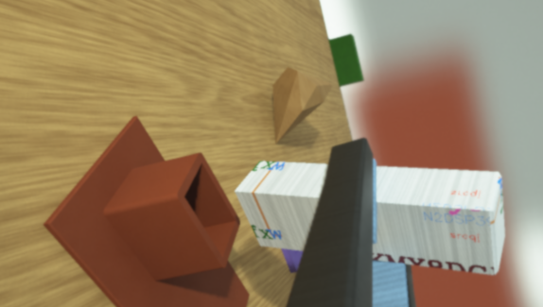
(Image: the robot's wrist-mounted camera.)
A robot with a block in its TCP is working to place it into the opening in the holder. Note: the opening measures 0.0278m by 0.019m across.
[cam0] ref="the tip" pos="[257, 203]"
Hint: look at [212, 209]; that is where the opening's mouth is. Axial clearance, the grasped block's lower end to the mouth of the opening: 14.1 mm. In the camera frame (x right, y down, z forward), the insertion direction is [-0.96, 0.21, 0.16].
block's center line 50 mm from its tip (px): [389, 214]
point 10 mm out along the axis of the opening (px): [238, 204]
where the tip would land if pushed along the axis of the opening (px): [221, 211]
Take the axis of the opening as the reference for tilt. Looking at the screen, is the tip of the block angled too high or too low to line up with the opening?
Too high
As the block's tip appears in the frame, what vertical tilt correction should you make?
Tip tilted down
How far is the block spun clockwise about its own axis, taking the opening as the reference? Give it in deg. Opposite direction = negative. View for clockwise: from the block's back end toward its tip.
0.0
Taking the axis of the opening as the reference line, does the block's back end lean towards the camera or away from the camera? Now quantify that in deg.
towards, 13.8 degrees
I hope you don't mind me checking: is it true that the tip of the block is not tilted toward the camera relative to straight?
Yes
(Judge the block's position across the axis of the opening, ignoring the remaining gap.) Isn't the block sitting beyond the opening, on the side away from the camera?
Yes
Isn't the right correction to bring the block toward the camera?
Yes
